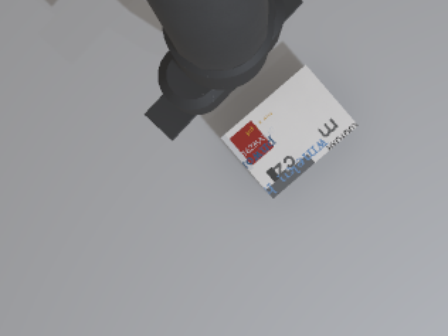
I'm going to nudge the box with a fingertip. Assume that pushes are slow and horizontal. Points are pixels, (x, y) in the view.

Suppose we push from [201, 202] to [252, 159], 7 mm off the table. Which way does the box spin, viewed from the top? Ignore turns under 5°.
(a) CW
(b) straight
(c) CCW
b
